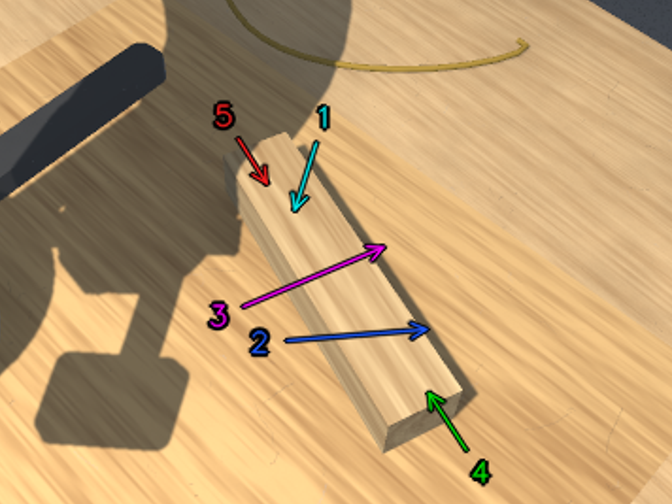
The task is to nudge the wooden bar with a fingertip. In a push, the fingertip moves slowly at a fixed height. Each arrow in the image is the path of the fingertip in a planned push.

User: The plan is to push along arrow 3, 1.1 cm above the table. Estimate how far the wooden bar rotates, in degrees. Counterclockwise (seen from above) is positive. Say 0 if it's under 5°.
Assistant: -34
